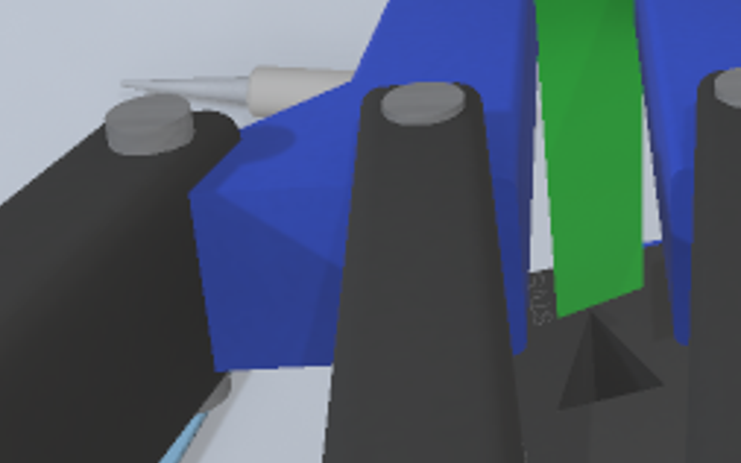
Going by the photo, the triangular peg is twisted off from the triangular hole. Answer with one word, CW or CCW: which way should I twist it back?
CW
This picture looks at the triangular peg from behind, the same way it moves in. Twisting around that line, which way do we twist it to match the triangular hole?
Clockwise.
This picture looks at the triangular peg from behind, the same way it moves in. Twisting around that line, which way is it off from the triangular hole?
Counterclockwise.
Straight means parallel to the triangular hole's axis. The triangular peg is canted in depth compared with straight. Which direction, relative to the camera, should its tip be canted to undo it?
Away from the camera
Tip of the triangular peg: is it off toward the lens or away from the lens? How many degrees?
Toward the lens, 8°
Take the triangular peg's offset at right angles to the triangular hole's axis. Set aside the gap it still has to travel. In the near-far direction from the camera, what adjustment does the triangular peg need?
Move it nearer the camera.
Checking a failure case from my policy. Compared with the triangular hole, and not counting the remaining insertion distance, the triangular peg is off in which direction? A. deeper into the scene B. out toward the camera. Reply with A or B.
A
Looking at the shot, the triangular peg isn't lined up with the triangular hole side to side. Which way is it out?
Left
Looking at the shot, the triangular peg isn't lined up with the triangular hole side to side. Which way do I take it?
Right
